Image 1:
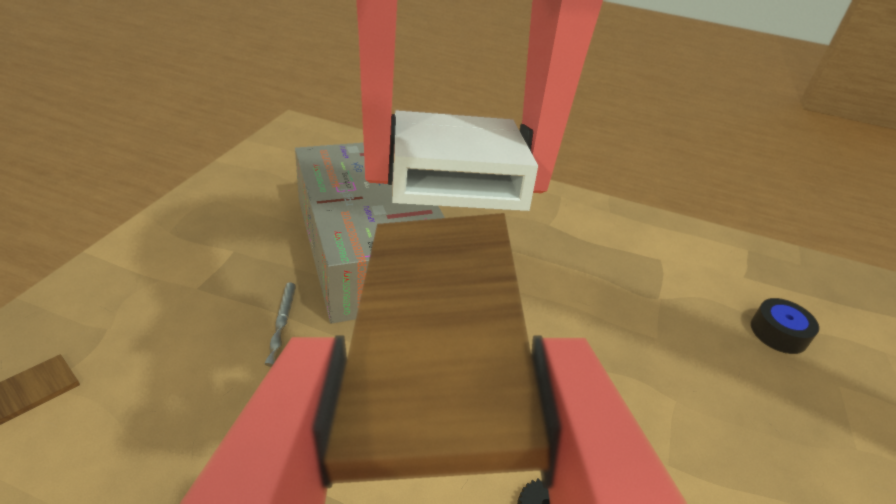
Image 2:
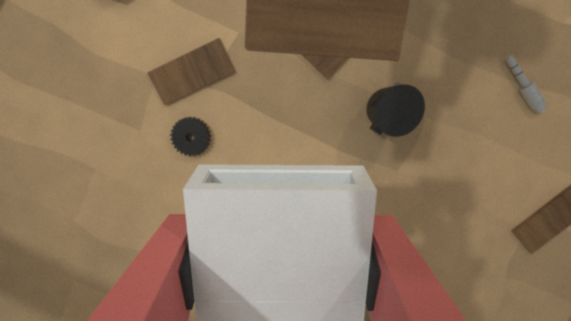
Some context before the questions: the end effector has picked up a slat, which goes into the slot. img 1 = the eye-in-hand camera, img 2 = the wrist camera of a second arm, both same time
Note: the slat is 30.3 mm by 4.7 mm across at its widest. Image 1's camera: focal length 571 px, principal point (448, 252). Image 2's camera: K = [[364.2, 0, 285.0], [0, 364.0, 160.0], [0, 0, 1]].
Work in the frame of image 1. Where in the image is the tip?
(441, 226)

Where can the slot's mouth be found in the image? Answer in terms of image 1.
(464, 184)

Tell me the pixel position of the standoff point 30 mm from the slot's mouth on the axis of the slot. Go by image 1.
(477, 237)

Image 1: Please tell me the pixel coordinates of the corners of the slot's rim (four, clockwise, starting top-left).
(407, 169), (523, 176), (519, 199), (405, 192)

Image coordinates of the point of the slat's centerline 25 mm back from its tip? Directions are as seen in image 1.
(440, 286)

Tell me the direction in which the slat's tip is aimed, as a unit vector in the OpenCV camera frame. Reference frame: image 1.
[0.00, -0.52, 0.86]

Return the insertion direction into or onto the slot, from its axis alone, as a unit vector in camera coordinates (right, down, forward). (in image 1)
[-0.08, -0.52, 0.85]

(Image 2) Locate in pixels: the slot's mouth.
(280, 176)

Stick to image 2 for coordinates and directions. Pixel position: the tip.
(322, 55)

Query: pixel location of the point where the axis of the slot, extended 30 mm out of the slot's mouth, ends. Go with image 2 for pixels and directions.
(280, 33)

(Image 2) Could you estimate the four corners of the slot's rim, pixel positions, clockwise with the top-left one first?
(210, 170), (351, 171), (356, 183), (204, 182)

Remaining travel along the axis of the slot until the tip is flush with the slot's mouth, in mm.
26.1 mm

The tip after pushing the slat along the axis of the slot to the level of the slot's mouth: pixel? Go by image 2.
(317, 177)

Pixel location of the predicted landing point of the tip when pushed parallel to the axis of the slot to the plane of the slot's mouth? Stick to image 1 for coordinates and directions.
(435, 181)

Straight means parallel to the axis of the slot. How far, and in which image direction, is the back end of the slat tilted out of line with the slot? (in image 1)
4.2° to the left

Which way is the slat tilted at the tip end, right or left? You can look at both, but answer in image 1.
Right

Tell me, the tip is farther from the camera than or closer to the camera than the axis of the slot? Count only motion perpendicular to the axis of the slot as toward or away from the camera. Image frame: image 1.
Closer

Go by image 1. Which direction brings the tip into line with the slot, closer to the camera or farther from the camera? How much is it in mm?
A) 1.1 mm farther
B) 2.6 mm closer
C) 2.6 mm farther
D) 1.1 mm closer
C

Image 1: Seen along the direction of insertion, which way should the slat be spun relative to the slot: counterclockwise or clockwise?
It should be spun clockwise.

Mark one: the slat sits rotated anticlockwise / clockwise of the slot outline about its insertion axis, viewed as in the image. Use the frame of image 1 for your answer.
anticlockwise

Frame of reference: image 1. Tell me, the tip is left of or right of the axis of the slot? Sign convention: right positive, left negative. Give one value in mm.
-7.9

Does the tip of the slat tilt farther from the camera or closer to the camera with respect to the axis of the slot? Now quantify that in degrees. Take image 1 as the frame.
0.9° farther

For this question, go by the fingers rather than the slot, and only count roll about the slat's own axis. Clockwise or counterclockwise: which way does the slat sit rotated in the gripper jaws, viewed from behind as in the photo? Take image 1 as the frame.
Counterclockwise

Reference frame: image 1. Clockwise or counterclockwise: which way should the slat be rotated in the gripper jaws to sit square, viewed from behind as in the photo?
Clockwise

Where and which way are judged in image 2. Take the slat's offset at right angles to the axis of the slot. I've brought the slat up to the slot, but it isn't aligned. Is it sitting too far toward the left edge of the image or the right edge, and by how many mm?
The right edge, 8.3 mm

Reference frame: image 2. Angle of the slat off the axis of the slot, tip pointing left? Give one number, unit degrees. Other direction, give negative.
+4.3

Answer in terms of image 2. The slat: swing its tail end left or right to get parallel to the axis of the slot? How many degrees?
4.3° left
